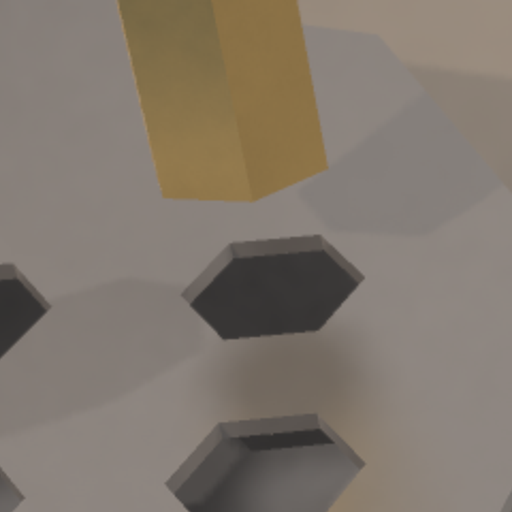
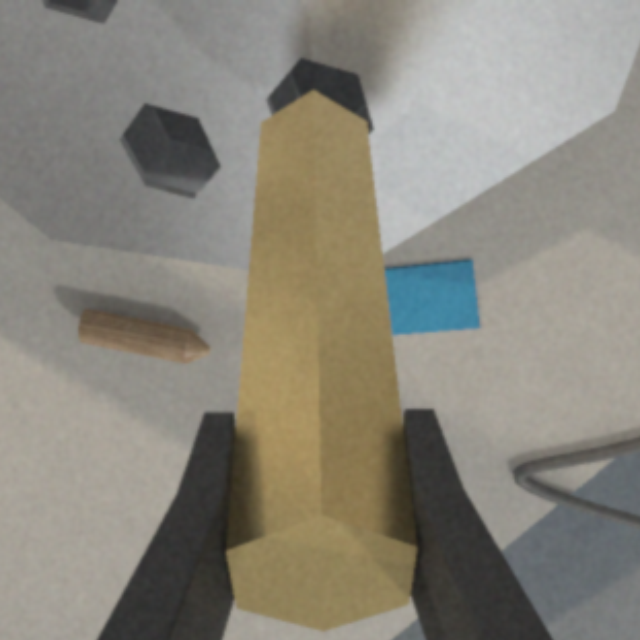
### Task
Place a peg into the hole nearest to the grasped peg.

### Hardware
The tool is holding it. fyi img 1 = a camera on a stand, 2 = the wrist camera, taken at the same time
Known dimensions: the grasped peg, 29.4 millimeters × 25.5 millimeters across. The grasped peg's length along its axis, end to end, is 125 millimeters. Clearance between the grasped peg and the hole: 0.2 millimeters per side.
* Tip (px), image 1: (240, 165)
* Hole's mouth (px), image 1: (273, 286)
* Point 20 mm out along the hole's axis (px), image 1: (249, 183)
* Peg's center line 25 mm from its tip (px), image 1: (208, 11)
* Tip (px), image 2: (314, 152)
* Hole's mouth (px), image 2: (320, 114)
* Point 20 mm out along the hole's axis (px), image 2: (307, 155)
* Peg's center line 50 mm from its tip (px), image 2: (316, 270)
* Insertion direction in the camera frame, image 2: [0.14, -0.80, 0.59]
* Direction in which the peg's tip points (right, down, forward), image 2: [-0.03, -0.76, 0.64]
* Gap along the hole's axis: 21.8 mm
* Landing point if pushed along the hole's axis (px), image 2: (328, 107)
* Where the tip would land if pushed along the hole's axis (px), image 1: (265, 277)
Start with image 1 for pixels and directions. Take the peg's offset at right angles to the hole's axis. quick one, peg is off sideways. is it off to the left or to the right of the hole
to the left
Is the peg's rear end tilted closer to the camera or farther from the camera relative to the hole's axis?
Farther
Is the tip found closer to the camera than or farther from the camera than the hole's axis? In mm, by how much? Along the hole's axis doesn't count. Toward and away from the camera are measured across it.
Farther, 2.8 mm
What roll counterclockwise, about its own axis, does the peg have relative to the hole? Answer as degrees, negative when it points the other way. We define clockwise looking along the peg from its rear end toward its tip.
-19
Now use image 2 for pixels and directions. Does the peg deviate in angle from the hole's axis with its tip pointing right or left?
Left
